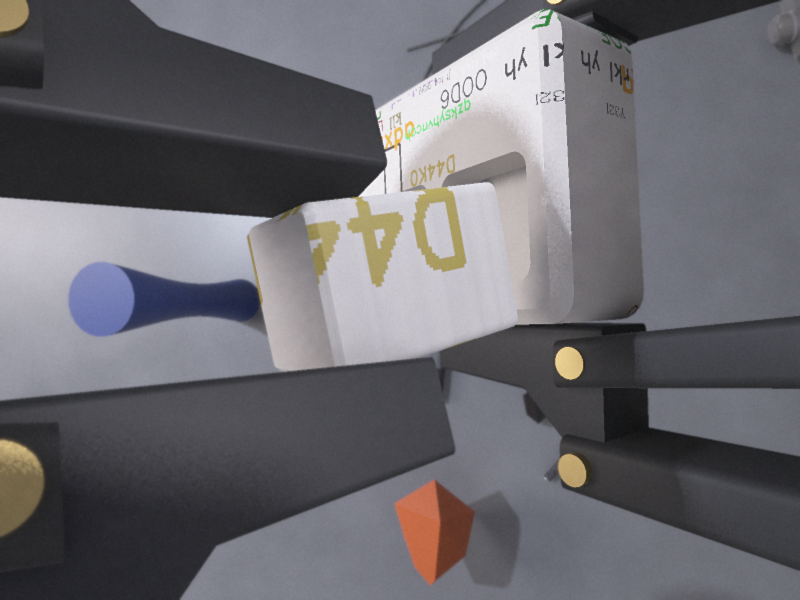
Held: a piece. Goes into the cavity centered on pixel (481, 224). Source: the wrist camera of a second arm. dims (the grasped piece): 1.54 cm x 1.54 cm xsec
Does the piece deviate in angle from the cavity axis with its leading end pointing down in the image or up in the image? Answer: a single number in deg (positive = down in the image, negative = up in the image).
-11
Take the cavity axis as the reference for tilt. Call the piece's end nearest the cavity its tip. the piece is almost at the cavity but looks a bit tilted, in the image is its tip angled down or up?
its tip is angled up.
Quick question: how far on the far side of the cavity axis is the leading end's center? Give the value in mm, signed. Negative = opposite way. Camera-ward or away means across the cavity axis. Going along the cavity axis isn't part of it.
-13
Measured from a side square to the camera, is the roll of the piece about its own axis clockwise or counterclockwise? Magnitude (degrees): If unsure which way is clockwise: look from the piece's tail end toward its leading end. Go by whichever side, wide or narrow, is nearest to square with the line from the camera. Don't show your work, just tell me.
2° clockwise
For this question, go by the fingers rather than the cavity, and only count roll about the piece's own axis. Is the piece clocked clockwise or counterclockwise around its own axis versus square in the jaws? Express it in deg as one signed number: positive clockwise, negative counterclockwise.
18
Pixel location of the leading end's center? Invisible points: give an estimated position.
(462,260)
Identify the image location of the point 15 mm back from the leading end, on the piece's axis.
(351,285)
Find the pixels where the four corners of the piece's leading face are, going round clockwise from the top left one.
(415,211), (494,187), (518,319), (436,320)
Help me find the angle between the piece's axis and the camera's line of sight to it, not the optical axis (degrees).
49
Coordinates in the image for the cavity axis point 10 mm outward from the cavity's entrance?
(428,219)
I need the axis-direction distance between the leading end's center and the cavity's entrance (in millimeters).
14
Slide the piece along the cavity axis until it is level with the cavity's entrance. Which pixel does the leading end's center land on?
(546,263)
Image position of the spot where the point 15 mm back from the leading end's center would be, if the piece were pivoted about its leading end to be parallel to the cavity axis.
(348,257)
